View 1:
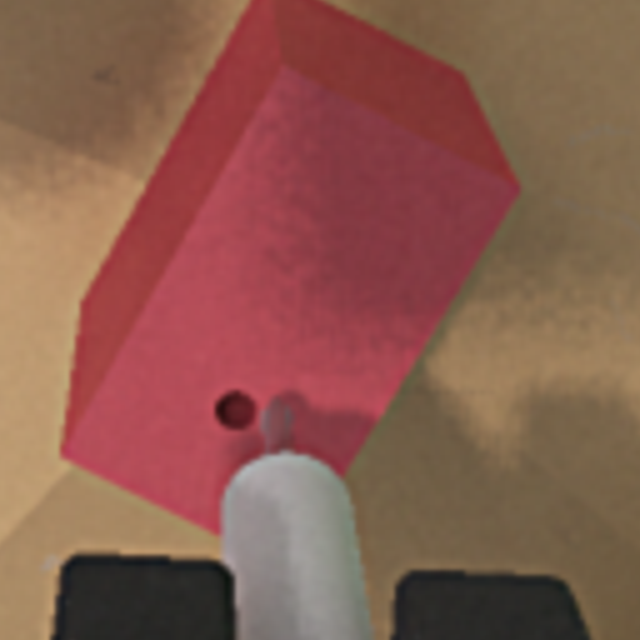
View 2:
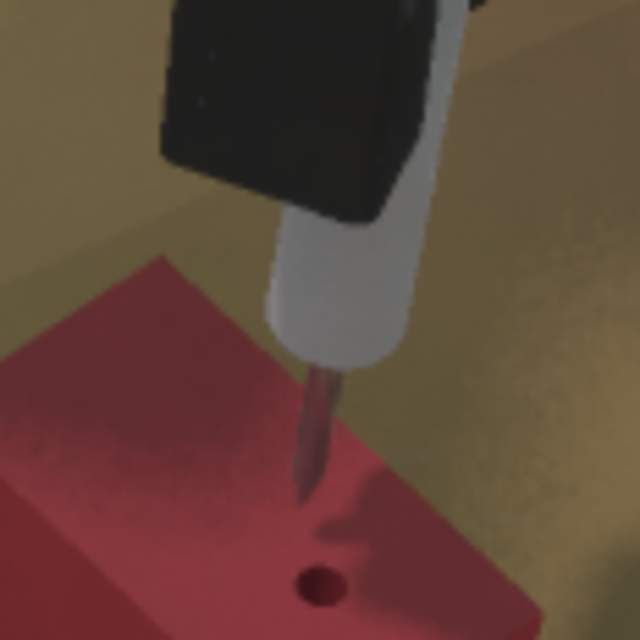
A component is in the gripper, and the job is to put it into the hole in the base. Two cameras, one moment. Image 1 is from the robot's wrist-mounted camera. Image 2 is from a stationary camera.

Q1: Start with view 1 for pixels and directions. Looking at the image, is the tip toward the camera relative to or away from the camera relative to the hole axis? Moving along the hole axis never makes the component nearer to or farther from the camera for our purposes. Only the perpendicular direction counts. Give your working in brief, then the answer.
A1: View 1: tip at [275, 397], hole at [236, 410]
View 2: tip at [301, 504], hole at [321, 586]
Let g be the gap along the axis, d the offset away from view 1's camera, and s the offset to the right in view 1
s ≈ 3.1 mm
In view 1 it looks -0.9 mm out along the axis: 0.43 g + 0.9 d - 0.02 s = -0.9
In view 2 it looks 4.8 mm out along the axis: 0.63 g - 0.07 d + 0.78 s = 4.8
Solving: g = 3.5 mm, d = -2.6 mm
Answer: Toward

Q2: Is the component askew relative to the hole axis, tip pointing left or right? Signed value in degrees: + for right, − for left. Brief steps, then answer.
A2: Tip at [275, 397]
30 mm back along its center line: [295, 598]
If it were straight, that would be at [295, 600]
The difference has a component of 0.2 px left
At about 16.03 px/mm, that's 0.2 / 16.03 = 0.0 mm
Its rear end leans asin(0.0 / 30) = 0° that way
Answer: 0

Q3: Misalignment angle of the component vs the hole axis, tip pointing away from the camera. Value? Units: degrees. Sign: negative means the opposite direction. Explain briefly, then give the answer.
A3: Tip at [275, 397]
30 mm back along its center line: [295, 598]
If it were straight, that would be at [295, 600]
The difference has a component of 2.6 px toward the camera
At about 14.23 px/mm, that's 2.6 / 14.23 = 0.2 mm
Its rear end leans asin(0.2 / 30) = 0° that way
Answer: 0

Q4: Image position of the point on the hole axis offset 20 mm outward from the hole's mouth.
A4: [242, 534]

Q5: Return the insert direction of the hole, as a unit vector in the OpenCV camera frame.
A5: [0.07, -0.27, 0.96]

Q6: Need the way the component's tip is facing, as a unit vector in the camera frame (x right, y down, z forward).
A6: [0.07, -0.26, 0.96]

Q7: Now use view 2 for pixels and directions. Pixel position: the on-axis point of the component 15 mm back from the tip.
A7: [329, 352]

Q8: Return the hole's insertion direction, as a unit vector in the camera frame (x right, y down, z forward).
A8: [-0.07, 0.46, 0.88]

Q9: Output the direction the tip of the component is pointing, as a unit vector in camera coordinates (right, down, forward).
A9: [-0.07, 0.47, 0.88]

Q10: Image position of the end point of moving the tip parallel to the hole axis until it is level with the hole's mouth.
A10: [294, 539]

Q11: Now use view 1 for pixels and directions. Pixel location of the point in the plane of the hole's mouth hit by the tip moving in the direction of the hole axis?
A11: [273, 378]

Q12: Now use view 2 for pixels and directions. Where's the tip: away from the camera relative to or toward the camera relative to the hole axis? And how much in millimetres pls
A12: 3.4 mm away
